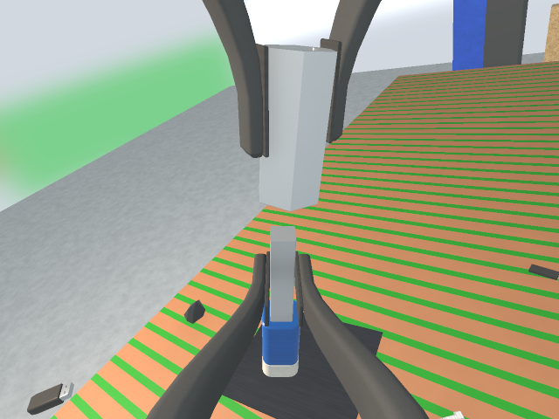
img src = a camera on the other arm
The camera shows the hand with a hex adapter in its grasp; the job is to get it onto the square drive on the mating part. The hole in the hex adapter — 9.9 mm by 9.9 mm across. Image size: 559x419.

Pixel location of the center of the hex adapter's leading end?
(287, 196)
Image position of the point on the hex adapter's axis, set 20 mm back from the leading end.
(291, 140)
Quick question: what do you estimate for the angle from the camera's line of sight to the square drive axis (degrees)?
54.0
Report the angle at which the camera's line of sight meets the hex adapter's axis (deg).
63.5
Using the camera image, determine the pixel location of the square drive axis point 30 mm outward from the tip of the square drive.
(284, 158)
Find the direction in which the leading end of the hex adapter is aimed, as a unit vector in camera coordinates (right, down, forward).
[-0.06, 0.87, 0.48]
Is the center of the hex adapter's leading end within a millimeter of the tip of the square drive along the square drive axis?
No
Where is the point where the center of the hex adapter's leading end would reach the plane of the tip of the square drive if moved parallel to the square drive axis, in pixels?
(286, 231)
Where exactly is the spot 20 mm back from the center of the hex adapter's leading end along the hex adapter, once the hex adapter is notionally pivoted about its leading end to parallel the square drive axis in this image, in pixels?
(288, 141)
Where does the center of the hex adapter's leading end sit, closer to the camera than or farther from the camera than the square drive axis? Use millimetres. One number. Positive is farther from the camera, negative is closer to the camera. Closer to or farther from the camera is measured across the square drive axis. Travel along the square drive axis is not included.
1.3
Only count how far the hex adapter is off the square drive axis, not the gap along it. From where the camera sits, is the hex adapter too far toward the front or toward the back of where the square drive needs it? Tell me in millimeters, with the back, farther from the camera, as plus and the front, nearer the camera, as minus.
+1.3 mm
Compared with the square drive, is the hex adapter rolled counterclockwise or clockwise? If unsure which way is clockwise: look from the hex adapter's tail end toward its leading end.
Counterclockwise
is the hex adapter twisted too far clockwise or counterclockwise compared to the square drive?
counterclockwise
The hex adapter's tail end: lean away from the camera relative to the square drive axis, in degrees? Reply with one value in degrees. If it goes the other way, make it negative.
3.2
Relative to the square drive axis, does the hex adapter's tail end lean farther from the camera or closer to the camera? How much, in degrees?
3.2° farther
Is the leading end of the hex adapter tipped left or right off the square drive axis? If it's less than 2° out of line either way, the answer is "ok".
Left
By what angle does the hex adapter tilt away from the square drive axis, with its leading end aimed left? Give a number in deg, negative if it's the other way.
2.7
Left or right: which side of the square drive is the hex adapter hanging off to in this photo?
right
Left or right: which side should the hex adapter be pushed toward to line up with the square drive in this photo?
left
